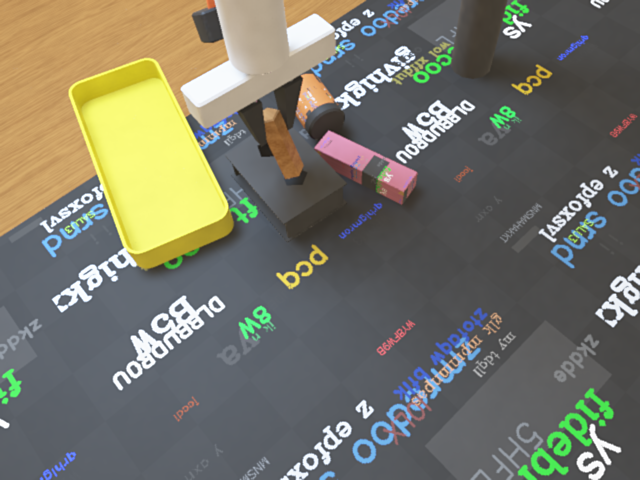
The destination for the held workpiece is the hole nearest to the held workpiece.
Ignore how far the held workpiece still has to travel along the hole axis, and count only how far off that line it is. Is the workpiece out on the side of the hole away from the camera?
Yes

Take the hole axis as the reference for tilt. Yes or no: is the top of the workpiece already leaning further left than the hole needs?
yes

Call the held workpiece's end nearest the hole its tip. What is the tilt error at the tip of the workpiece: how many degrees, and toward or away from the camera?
13° toward the camera
